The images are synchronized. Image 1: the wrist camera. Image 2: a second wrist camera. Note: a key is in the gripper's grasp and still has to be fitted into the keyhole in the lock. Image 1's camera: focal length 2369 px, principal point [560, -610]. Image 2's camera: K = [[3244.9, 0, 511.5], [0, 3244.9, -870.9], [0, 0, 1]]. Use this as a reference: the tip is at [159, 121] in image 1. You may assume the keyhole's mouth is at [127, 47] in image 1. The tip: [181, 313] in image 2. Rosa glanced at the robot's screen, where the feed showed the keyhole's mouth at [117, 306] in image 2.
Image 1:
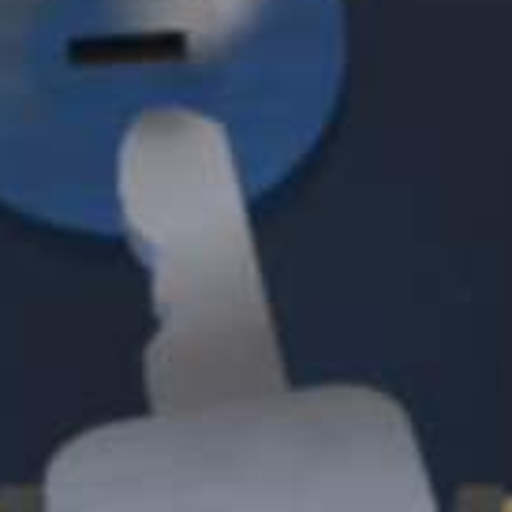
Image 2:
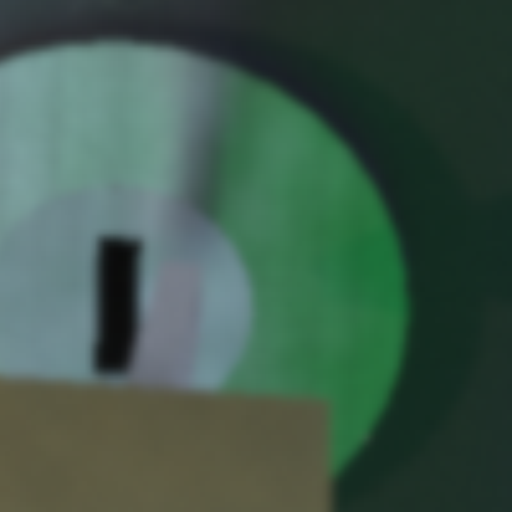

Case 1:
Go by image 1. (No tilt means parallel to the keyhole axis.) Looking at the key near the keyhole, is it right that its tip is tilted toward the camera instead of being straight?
No
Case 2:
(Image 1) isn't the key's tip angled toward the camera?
no
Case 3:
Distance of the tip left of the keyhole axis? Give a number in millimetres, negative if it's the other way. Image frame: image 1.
-2.8
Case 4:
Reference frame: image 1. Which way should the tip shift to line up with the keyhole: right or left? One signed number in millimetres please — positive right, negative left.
-2.8
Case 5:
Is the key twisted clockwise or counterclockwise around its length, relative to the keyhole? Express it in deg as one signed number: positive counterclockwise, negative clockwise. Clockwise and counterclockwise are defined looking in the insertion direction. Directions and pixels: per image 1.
-2
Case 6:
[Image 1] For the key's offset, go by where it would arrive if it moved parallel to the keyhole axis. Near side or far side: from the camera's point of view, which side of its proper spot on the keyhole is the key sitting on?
Far side
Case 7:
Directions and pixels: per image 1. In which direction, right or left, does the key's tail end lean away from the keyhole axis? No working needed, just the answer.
Right
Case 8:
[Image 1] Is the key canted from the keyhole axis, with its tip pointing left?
Yes
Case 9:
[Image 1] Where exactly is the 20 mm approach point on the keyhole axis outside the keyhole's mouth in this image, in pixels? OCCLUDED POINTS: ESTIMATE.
[96, 237]
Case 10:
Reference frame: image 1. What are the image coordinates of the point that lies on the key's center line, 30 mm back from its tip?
[220, 422]
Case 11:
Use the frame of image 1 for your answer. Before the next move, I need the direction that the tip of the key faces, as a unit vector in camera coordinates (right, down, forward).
[-0.27, -0.25, 0.93]
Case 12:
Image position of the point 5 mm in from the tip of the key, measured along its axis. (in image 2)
[170, 356]
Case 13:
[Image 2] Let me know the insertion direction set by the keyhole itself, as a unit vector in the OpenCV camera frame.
[-0.01, -0.23, 0.97]
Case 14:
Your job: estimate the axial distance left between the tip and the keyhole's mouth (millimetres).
3.6 mm
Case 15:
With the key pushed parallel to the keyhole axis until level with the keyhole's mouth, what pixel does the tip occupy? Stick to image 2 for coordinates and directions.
[188, 271]
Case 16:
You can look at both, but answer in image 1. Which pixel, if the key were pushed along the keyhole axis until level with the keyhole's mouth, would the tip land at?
[163, 90]
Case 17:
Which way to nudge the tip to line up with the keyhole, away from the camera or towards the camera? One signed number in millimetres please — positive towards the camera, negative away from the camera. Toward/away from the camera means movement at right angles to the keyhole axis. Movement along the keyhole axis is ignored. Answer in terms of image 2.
-2.5
